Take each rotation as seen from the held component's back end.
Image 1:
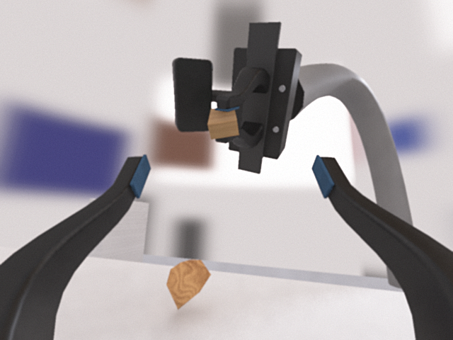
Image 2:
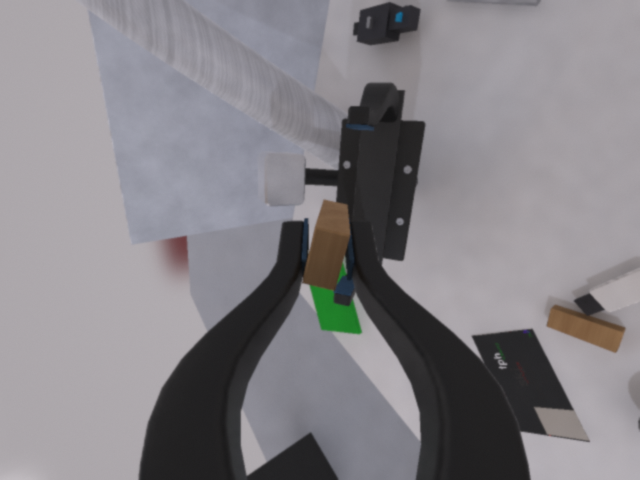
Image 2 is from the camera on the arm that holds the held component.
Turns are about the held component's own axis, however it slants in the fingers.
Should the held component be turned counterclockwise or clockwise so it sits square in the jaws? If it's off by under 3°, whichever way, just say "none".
counterclockwise

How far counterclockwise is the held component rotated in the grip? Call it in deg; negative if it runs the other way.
-13
